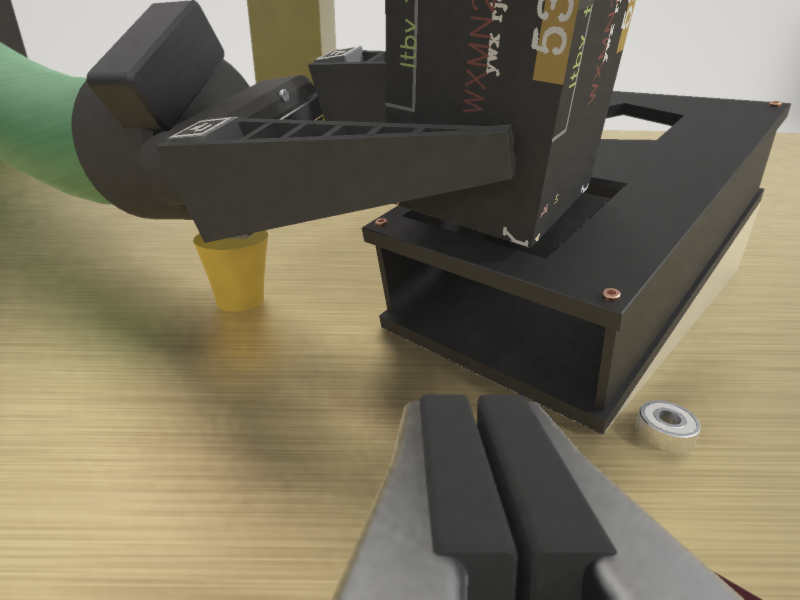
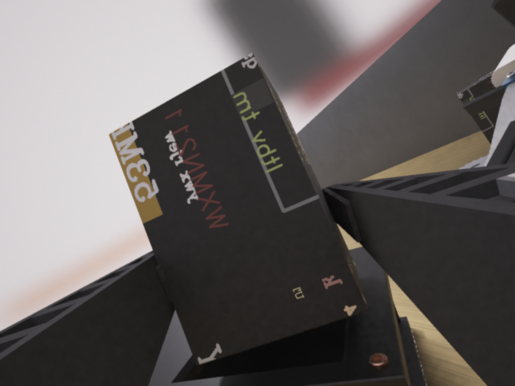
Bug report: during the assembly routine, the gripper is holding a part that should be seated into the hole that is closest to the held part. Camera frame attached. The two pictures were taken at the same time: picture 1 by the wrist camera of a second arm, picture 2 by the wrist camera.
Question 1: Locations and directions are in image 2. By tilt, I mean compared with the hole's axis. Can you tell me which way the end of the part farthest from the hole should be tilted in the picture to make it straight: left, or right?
Right

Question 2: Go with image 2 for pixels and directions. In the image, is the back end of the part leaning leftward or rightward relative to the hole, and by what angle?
Leftward, 2°

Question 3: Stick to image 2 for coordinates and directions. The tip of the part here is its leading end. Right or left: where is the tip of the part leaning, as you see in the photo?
right

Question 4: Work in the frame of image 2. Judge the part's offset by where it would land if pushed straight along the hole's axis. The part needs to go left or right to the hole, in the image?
Left

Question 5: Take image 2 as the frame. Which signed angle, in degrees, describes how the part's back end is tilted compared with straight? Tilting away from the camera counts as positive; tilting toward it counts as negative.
+8°

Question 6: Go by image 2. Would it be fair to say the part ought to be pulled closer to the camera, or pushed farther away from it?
pushed

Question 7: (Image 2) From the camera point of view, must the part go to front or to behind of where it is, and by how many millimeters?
To behind, 7 mm
